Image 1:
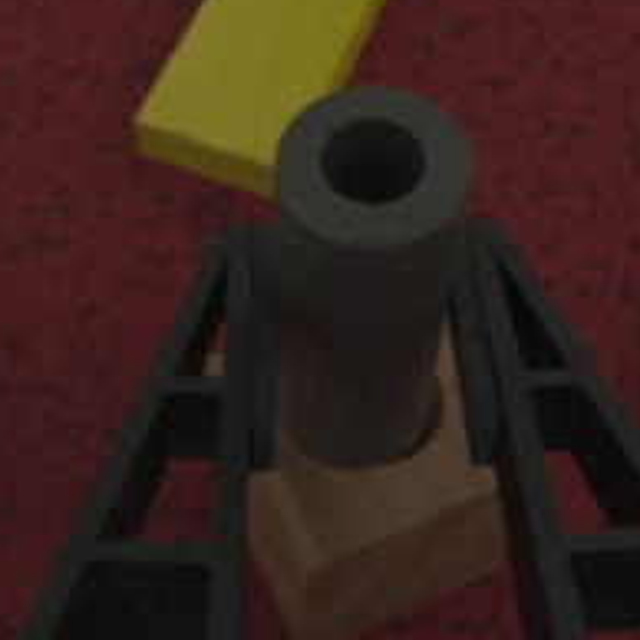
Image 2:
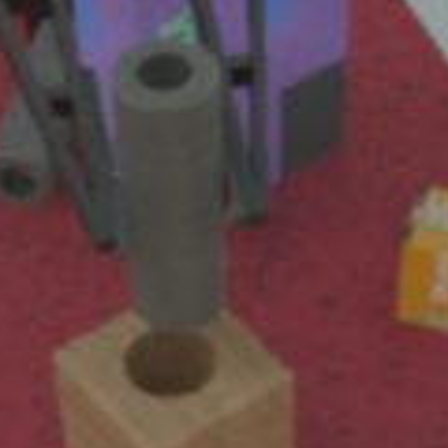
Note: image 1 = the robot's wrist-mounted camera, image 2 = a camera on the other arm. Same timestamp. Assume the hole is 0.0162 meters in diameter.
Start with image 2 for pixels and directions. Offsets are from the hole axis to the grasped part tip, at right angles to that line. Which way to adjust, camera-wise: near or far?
Near.

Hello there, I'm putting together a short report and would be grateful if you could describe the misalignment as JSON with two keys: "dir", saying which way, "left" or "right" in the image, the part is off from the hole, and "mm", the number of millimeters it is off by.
{"dir": "right", "mm": 2}

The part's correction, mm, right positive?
-2 mm

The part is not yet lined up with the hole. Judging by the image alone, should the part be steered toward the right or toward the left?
Toward the left
